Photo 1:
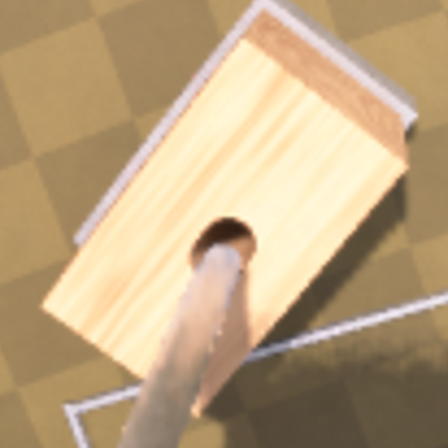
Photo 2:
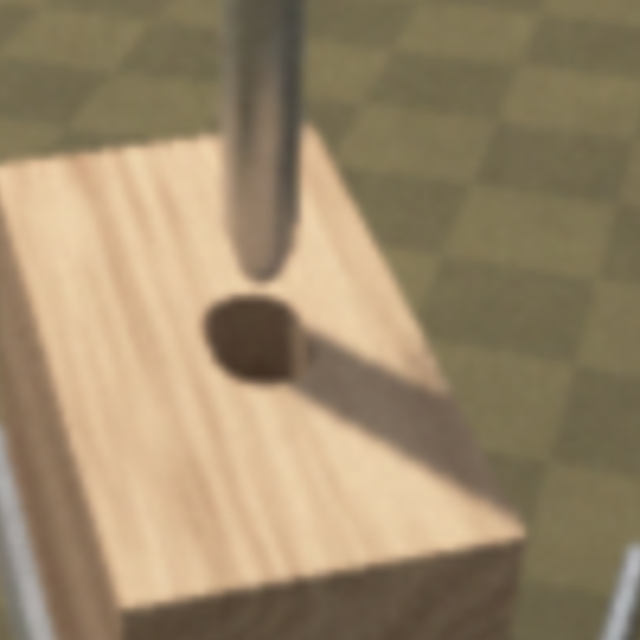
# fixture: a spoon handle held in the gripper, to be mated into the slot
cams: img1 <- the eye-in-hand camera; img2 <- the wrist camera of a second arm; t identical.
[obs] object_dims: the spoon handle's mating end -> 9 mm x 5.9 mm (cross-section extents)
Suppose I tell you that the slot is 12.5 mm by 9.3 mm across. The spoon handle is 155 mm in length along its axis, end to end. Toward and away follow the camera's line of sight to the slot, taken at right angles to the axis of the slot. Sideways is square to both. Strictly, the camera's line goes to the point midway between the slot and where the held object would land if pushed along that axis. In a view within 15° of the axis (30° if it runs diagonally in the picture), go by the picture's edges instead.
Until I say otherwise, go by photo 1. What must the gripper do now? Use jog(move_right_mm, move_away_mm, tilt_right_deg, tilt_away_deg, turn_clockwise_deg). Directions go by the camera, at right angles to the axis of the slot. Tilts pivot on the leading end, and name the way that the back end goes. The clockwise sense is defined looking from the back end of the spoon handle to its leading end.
jog(-0.2, 0.8, 1, 1, 0)
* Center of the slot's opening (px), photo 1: x=222, y=251
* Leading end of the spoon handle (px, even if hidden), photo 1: x=219, y=262
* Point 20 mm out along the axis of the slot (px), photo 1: x=208, y=293
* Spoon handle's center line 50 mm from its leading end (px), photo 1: x=171, y=384
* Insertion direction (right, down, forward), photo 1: [0.00, -0.42, 0.91]
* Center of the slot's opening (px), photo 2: x=257, y=338
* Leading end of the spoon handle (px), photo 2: x=257, y=264
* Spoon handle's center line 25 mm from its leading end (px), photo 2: x=264, y=21
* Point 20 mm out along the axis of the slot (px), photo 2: x=268, y=158
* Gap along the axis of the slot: 8 mm
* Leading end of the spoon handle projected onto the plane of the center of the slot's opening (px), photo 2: x=253, y=332
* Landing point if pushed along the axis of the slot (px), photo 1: x=225, y=247

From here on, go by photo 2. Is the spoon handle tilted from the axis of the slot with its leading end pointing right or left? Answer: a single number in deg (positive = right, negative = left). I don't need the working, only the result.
2
